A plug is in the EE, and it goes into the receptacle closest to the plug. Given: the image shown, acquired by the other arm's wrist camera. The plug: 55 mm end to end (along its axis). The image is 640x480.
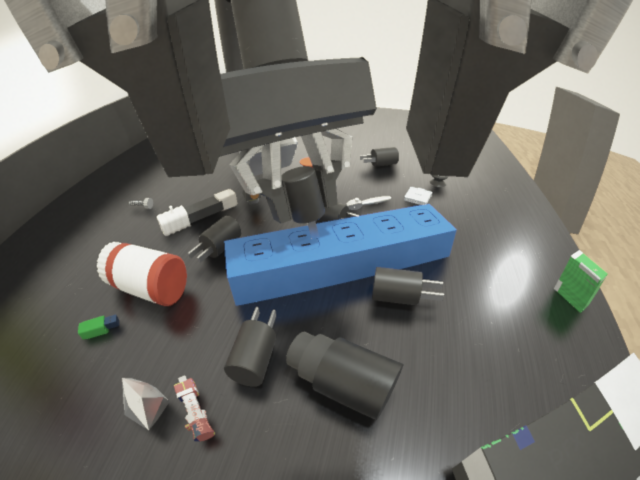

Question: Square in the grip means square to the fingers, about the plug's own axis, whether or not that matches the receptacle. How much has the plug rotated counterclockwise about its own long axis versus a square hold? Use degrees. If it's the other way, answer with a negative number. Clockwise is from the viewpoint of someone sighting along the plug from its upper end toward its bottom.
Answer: -18

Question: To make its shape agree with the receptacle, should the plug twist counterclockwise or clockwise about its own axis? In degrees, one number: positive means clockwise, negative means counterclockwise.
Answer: -4

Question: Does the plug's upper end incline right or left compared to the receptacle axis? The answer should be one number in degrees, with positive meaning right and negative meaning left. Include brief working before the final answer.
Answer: Bottom at (314, 233)
50 mm back along its center line: (298, 179)
If it were straight, that would be at (312, 178)
The difference has a component of 13.5 px left
At about 1.37 px/mm, that's 13.5 / 1.37 = 9.9 mm
Its upper end leans asin(9.9 / 50) = 11° that way, so its bottom points right
Final answer: -11

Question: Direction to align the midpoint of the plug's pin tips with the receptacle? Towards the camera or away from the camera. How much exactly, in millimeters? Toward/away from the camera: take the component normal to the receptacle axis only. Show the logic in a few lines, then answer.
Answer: Bottom at (314, 233), receptacle at (304, 240)
Gap along the axis ≈ 5.0 mm
Pushed straight in, it lands at (314, 238)
Its miss has a component of 0.8 px away from the camera
Scale that way ≈ 0.73 px/mm
Offset = 0.8 / 0.73 = 1.1 mm
Final answer: towards, 1.1 mm
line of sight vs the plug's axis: 56 degrees
